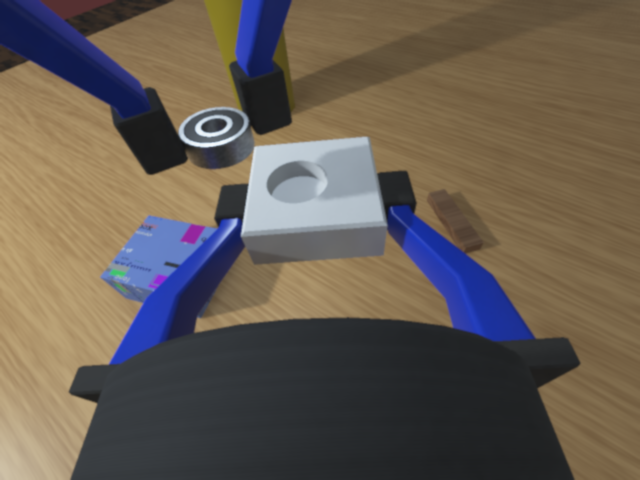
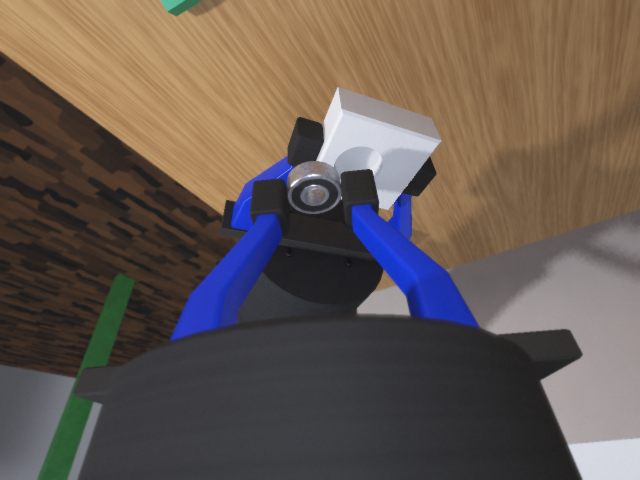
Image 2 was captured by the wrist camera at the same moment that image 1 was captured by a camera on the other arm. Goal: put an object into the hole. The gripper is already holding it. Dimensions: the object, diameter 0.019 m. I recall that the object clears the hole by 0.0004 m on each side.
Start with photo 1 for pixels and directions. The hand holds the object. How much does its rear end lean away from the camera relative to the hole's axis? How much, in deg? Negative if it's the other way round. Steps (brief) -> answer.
Leading end at [221, 147]
10 mm back along its center line: [210, 115]
If it were straight, that would be at [208, 115]
The difference has a component of 0.1 px further from the camera
At about 2.03 px/mm, that's 0.1 / 2.03 = 0.0 mm
Its rear end leans asin(0.0 / 10) = 0° that way
Answer: 0
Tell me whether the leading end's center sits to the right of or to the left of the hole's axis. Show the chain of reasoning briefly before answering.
Leading end at [221, 147], hole at [297, 180]
Gap along the axis ≈ 15.1 mm
Pushed straight in, it lands at [236, 186]
Its miss has a component of 59.3 px to the left
Scale that way ≈ 3.14 px/mm
Offset = 59.3 / 3.14 = 18.9 mm
Answer: Left
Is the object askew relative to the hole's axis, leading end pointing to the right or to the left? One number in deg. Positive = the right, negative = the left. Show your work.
Leading end at [221, 147]
10 mm back along its center line: [210, 115]
If it were straight, that would be at [208, 115]
The difference has a component of 1.7 px to the right
At about 3.92 px/mm, that's 1.7 / 3.92 = 0.4 mm
Its rear end leans asin(0.4 / 10) = 2° that way, so its leading end points to the left
Answer: -2
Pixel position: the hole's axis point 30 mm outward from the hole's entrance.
[279, 90]
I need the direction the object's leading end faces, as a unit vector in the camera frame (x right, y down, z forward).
[0.04, 0.62, 0.78]
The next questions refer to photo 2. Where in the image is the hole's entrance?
[358, 166]
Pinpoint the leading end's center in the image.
[313, 182]
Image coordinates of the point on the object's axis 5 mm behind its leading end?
[314, 191]
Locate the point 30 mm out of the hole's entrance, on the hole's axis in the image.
[368, 223]
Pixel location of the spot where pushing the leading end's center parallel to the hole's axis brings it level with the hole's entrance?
[312, 155]
